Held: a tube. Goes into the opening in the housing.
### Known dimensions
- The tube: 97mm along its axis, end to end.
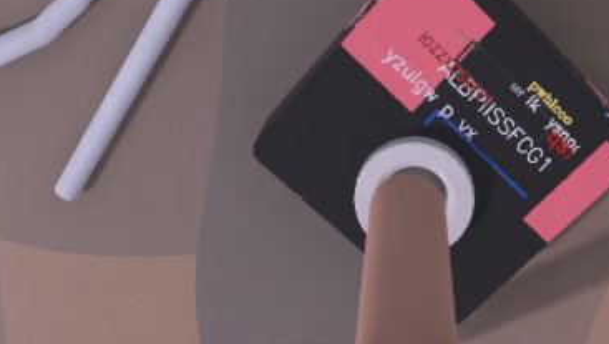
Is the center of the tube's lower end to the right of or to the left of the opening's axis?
Left
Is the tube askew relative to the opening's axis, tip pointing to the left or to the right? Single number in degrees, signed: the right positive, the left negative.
-1
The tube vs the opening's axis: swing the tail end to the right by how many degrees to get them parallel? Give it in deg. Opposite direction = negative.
-1
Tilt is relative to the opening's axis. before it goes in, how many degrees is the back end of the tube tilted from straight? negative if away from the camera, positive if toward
+2°
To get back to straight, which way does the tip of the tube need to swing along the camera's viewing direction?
Toward the camera
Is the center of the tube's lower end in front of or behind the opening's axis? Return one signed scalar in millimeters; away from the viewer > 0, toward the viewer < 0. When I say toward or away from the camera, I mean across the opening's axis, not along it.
-13.6
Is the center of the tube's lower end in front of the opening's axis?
Yes
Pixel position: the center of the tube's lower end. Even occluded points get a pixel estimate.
(407, 210)
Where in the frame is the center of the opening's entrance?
(414, 202)
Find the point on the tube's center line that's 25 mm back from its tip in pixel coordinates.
(407, 263)
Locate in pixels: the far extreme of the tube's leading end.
(404, 246)
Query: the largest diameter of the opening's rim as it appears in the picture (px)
68
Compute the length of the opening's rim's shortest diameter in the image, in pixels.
65
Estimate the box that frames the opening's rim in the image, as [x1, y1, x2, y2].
[380, 168, 448, 234]
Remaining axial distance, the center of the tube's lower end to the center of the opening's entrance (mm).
41.2 mm
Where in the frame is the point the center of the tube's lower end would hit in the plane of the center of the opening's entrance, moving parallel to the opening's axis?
(413, 141)
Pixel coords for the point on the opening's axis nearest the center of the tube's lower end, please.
(409, 279)
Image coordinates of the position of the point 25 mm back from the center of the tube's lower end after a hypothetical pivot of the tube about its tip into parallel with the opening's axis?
(402, 267)
